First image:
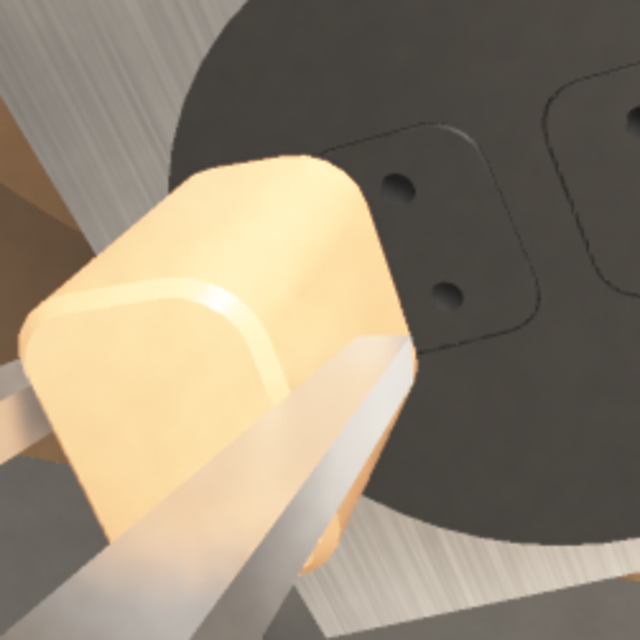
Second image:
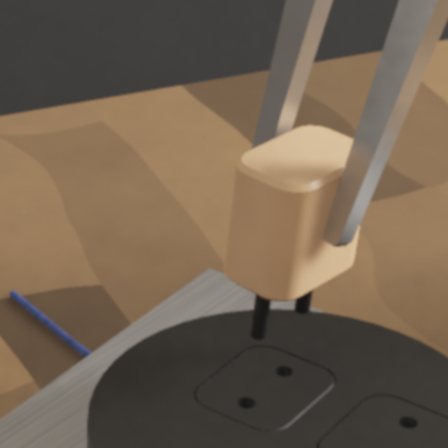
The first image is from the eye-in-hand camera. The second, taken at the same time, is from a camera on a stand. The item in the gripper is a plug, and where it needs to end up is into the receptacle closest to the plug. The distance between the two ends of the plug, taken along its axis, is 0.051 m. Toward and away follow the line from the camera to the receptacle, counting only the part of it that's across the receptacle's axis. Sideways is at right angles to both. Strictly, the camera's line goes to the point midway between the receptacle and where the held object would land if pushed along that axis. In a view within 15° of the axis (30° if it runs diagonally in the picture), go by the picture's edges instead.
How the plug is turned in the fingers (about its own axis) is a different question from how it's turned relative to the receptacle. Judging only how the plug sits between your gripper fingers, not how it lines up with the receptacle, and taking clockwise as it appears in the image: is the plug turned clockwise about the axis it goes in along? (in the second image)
No
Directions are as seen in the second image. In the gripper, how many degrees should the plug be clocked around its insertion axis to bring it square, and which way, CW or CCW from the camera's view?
10° CW
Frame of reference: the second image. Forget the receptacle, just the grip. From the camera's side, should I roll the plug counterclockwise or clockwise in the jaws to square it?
clockwise
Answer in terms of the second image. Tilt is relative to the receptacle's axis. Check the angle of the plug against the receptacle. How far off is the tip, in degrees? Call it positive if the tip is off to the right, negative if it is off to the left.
-2°
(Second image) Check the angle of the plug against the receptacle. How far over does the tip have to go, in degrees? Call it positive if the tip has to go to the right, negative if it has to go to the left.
+2°
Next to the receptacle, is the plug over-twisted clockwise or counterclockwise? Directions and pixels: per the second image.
clockwise
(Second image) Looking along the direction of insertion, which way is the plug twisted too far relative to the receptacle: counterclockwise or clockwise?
clockwise
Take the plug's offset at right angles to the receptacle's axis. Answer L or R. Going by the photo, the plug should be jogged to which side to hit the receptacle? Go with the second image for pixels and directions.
L
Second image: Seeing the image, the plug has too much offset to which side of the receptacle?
The right
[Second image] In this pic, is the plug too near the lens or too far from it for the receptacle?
Too far
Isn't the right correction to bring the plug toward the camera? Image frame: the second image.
Yes
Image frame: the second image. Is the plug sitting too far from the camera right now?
Yes
